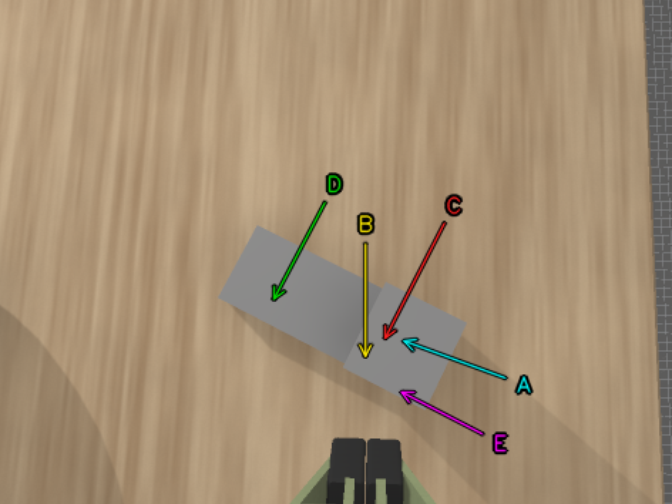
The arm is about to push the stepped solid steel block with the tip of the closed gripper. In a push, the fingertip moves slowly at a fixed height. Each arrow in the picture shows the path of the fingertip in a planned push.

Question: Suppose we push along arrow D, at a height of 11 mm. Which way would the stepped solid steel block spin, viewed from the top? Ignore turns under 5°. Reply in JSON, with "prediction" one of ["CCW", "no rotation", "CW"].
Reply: {"prediction": "CCW"}

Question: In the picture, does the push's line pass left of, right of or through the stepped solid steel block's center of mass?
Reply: Left of it

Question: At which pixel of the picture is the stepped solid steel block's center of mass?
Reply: (365, 326)

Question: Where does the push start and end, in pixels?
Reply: From (325, 202) to (274, 298)
